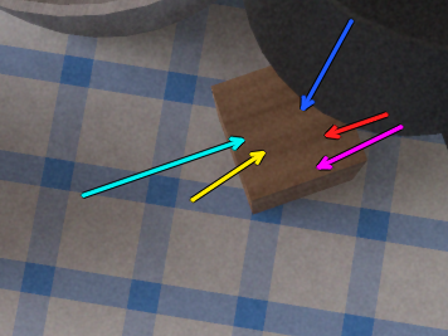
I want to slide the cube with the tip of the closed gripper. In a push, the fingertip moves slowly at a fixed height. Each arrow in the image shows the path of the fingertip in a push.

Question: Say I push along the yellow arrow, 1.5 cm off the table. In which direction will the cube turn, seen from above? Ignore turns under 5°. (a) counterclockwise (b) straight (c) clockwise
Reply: b

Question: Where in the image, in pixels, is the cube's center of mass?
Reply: (286, 136)

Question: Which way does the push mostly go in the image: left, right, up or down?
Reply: right

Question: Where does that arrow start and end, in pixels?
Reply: From (192, 199) to (262, 153)
